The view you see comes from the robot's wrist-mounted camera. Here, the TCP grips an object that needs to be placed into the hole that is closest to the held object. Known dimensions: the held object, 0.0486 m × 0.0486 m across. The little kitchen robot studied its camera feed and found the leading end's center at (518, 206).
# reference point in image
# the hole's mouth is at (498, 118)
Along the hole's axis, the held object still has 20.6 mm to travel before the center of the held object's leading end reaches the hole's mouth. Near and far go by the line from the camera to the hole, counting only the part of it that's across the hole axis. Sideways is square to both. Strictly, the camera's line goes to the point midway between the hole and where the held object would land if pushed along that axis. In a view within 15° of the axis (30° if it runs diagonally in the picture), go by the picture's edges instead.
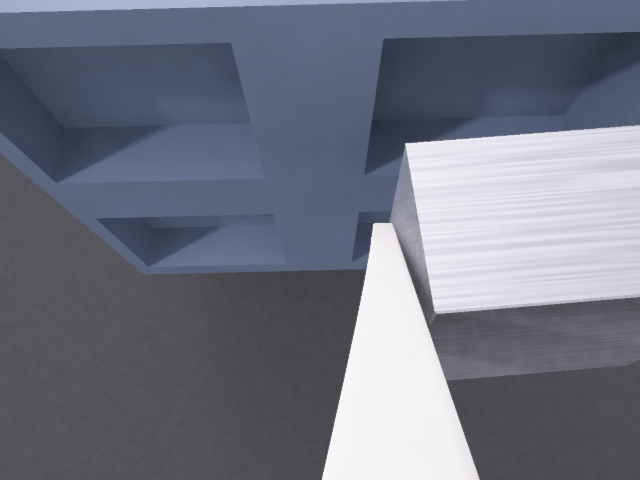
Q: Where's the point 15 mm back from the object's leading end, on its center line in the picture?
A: (538, 281)

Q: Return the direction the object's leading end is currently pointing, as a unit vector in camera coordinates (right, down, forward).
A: [-0.08, -0.90, 0.42]

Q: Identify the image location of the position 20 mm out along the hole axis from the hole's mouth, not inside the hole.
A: (511, 209)

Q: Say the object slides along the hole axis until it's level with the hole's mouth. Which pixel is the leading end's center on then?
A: (504, 110)

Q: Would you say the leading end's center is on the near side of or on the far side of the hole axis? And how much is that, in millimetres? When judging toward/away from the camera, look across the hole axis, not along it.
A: 2.6 mm to the near side

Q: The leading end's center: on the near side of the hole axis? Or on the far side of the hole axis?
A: Near side

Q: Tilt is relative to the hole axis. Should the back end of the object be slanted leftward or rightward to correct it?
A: It should be slanted leftward.

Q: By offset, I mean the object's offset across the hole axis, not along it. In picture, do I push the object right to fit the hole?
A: No

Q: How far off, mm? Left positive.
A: -1.4 mm

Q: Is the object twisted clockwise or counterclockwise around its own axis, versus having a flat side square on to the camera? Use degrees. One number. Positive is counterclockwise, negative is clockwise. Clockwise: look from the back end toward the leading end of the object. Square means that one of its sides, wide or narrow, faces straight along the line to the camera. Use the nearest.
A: -23

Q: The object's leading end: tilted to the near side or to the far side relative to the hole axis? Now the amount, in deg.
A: 5° to the far side

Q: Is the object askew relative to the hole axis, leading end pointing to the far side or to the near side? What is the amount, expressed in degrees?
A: 5° to the far side

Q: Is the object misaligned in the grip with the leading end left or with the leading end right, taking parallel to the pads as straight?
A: Left

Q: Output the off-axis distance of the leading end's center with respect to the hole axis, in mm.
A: 2.9
